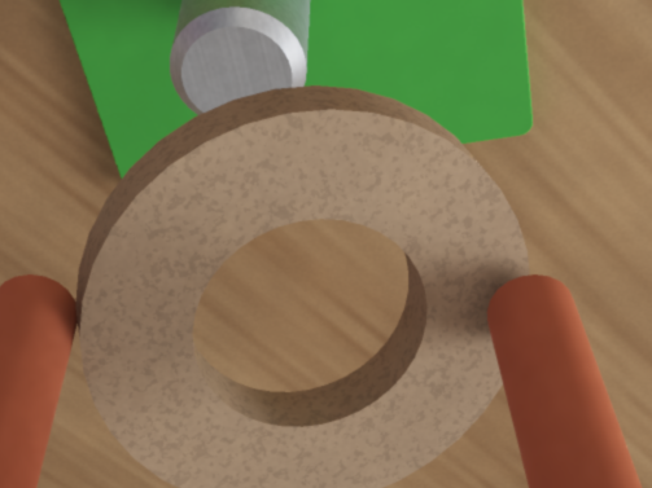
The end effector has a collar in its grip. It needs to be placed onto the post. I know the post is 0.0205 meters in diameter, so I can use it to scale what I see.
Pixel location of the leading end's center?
(297, 295)

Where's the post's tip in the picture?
(236, 76)

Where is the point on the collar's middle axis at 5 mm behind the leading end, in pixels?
(306, 316)

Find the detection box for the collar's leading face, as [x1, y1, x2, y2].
[76, 85, 507, 473]

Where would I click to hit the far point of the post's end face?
(233, 123)

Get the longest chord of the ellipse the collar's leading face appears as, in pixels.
440

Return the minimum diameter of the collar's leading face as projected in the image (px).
375

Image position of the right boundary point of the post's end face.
(292, 82)

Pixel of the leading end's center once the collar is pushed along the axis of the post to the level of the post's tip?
(308, 80)

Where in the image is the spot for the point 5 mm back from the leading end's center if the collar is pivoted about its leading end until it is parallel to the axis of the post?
(296, 323)

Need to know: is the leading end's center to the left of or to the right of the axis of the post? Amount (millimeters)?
11 mm right

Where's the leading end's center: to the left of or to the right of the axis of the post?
right

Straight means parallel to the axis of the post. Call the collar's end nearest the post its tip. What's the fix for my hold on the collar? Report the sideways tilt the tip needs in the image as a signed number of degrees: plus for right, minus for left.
12.5°

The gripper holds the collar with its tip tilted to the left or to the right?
The tip is tilted to the left.

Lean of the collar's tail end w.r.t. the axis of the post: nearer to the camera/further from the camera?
nearer

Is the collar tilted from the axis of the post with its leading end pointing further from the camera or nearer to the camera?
further
